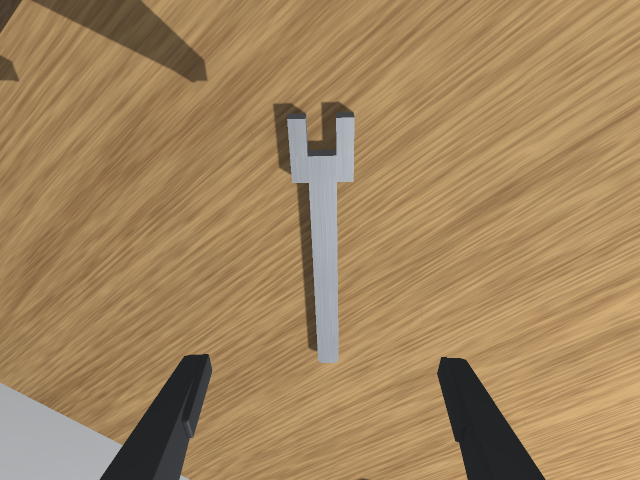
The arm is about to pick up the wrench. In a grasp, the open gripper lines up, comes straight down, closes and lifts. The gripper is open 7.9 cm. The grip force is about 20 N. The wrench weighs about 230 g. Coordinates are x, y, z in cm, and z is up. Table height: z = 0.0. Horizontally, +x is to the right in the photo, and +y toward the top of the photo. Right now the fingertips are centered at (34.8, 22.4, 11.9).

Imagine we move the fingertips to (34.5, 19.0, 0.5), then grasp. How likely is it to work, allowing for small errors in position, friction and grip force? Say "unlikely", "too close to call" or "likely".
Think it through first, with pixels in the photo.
Open fingertips: (258, 251) and (384, 252)
Their height above the table: 0.5 cm
Way in: clear.
The fingers overlap it by 0.4 cm from their tips.
Width at the pads: 1.5 cm
Once gripped, the pads press on it head-on.
Weight: about 230 g
Center of mass: (325, 249), 0.2 cm horizontally from the middle of where it's gripped
The pads can hold that.
Answer: likely

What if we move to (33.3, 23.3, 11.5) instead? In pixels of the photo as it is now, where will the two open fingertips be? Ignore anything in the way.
(166, 334) and (395, 336)

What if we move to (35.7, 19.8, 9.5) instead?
(255, 356) and (437, 358)

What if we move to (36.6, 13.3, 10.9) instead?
(280, 468) and (441, 470)

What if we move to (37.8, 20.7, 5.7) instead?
(305, 284) and (464, 286)
